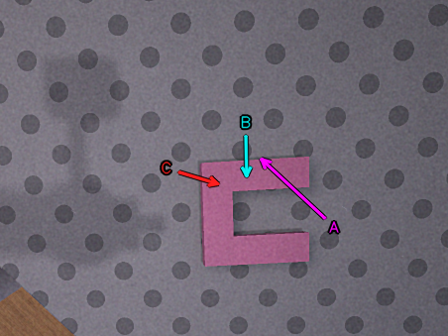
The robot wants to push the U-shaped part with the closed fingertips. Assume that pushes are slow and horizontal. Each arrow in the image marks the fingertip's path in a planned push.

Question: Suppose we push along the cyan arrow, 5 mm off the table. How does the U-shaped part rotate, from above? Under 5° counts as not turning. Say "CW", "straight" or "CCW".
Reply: straight

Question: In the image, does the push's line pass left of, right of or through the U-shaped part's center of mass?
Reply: Through it

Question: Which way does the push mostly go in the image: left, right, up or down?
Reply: down

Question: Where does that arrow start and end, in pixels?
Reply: From [245, 136] to [246, 175]
